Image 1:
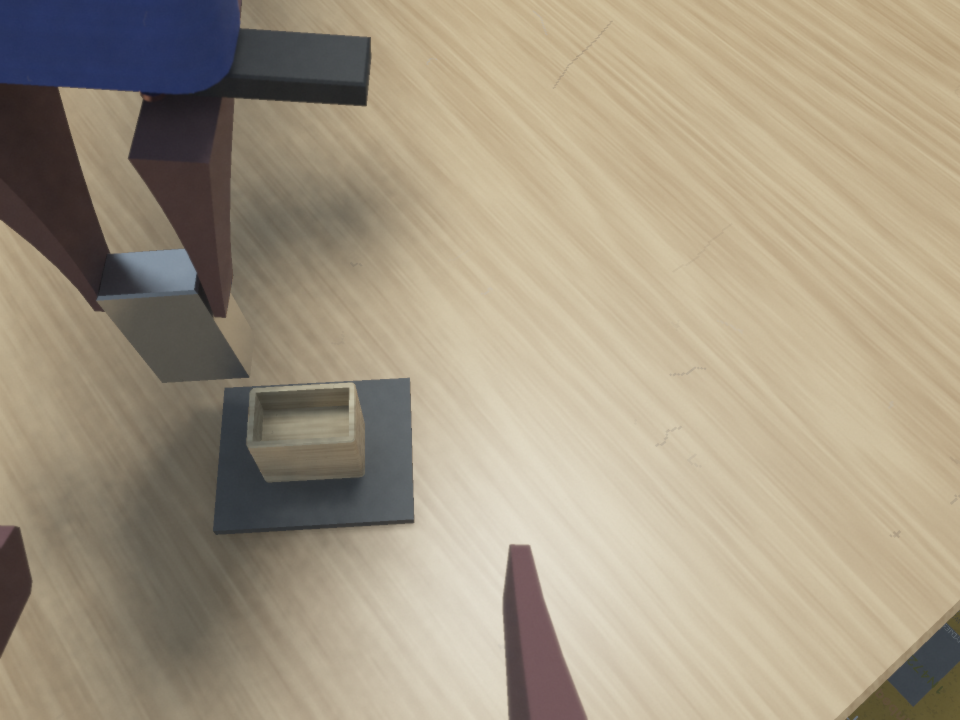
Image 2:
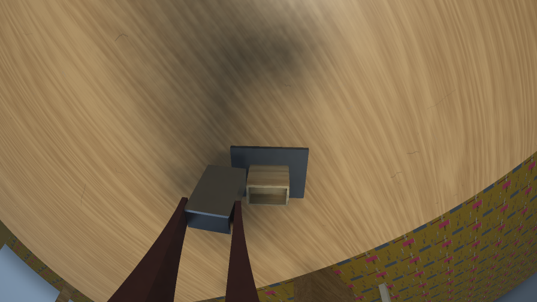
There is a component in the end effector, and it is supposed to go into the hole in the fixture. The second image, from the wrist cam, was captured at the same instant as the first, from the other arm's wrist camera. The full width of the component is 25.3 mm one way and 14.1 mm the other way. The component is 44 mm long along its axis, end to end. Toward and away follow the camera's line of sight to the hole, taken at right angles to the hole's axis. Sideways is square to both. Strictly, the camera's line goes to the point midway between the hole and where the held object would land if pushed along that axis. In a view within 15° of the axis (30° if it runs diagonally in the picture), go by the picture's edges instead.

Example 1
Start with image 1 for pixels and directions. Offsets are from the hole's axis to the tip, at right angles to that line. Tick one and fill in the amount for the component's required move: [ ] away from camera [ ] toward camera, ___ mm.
Toward camera, 28 mm
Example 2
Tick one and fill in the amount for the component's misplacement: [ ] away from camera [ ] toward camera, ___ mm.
Away from camera, 28 mm
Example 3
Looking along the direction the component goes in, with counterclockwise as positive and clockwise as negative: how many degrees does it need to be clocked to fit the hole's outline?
2°
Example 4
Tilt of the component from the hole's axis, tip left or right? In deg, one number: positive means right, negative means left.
4
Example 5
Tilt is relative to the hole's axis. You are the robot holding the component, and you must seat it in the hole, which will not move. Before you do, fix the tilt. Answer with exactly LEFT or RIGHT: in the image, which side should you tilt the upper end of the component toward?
RIGHT
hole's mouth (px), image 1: [301, 414]
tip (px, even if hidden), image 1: [209, 360]
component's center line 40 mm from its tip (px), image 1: [156, 281]
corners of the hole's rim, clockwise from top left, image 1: [255, 392], [349, 387], [348, 436], [252, 441]
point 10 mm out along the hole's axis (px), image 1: [295, 397]
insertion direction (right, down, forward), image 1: [0.00, 0.49, 0.87]
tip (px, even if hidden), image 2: [227, 174]
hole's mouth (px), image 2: [267, 196]
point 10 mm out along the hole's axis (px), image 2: [266, 205]
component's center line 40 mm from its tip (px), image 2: [209, 217]
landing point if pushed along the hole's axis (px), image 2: [227, 173]
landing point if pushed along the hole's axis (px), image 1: [210, 361]
